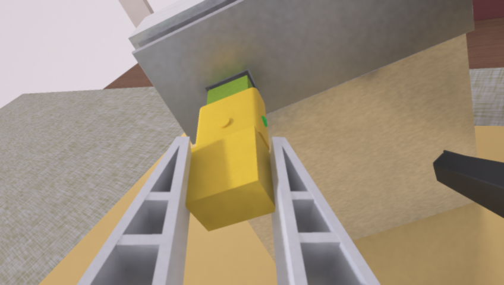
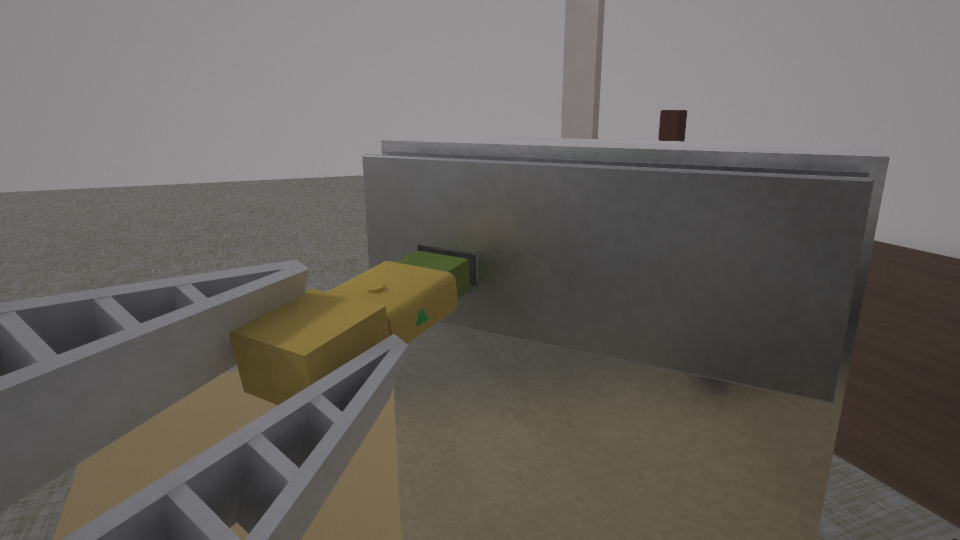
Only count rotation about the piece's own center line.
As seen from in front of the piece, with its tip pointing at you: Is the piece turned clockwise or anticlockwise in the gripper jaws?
clockwise
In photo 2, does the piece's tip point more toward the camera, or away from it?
away
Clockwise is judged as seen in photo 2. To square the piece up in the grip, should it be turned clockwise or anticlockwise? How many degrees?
clockwise, 26°
